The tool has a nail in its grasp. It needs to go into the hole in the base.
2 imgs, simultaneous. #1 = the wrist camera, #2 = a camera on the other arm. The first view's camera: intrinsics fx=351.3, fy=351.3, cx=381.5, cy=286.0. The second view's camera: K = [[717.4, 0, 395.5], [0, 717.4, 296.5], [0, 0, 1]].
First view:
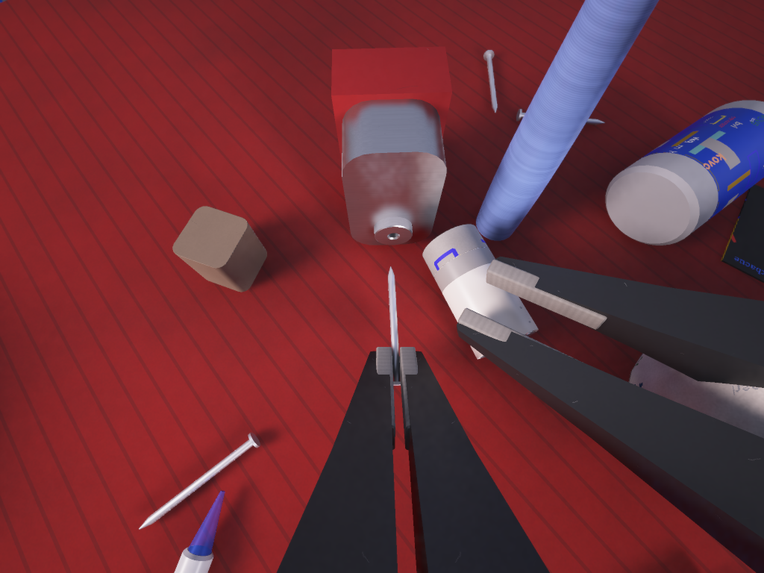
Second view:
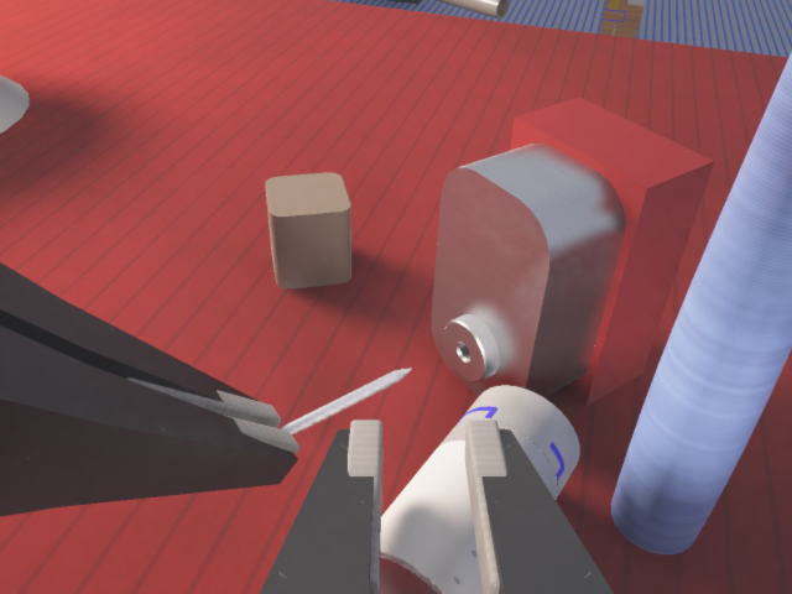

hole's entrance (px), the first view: [393, 236]
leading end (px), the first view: [390, 266]
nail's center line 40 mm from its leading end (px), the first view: [396, 365]
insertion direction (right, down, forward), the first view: [-0.04, -0.93, 0.37]
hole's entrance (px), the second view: [463, 351]
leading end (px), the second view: [411, 368]
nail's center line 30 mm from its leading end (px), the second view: [299, 425]
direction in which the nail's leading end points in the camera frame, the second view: [0.82, -0.37, 0.44]
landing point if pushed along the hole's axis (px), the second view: [458, 346]
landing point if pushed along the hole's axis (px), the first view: [389, 236]
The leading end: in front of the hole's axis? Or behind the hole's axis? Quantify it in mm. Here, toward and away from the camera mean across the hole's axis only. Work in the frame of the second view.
behind, 1.0 mm
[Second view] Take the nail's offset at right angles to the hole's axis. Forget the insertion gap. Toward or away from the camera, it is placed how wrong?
Too far away from the camera
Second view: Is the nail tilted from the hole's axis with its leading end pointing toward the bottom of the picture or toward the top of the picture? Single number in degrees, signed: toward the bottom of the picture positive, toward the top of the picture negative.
-1
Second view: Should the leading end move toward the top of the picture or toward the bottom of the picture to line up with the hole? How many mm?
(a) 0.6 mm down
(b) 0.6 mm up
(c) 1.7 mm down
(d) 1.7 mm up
c
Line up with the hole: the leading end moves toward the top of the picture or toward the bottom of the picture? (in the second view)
down
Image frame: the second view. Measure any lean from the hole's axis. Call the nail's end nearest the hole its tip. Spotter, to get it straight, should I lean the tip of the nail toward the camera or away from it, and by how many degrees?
Away from the camera, 2°
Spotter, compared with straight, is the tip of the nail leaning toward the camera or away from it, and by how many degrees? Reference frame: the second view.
Toward the camera, 2°
